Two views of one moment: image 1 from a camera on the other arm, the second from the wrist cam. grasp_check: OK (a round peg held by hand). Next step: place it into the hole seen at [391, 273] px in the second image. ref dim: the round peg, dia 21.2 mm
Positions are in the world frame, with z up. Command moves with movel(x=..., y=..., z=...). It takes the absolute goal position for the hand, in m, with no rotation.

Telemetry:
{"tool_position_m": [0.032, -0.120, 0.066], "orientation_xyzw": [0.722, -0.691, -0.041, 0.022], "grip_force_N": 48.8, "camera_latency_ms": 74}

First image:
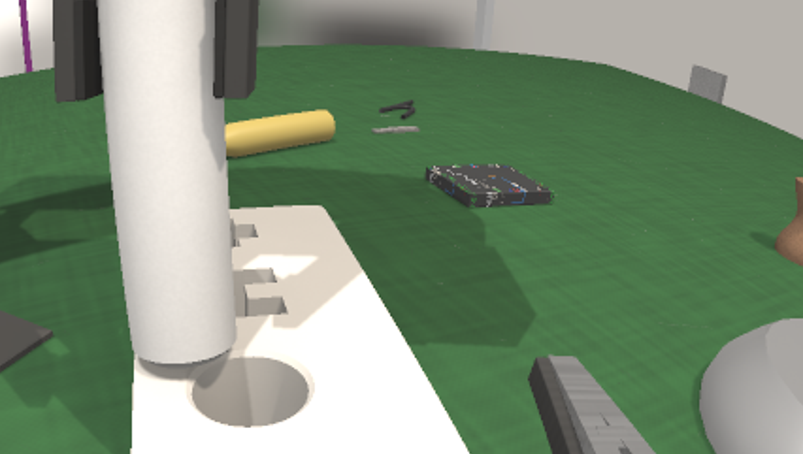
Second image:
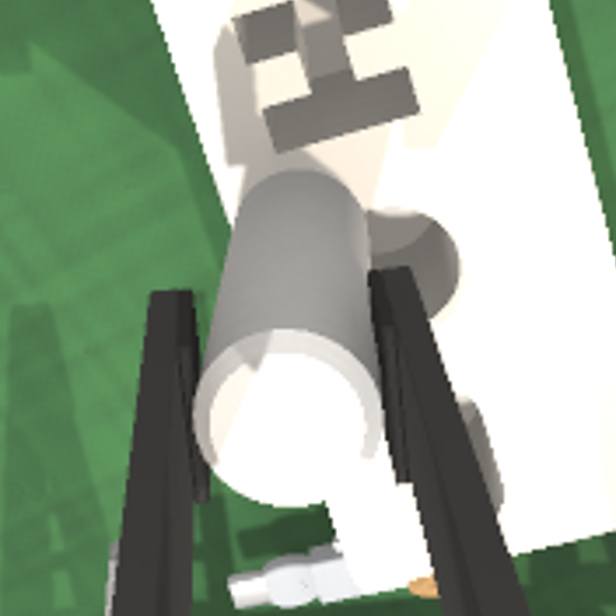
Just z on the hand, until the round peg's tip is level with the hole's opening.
movel(x=0.032, y=-0.120, z=0.065)
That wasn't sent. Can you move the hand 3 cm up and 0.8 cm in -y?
movel(x=0.032, y=-0.128, z=0.096)
